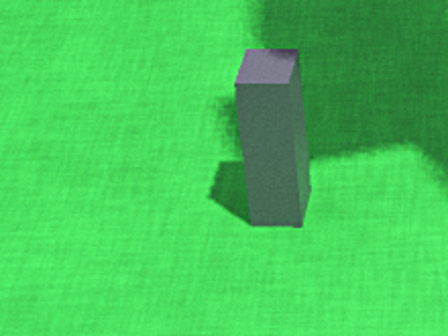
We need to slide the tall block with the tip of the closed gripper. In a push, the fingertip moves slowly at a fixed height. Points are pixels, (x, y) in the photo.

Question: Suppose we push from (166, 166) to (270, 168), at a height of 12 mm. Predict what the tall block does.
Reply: It slides, and turns clockwise by about 35° (seen from above).
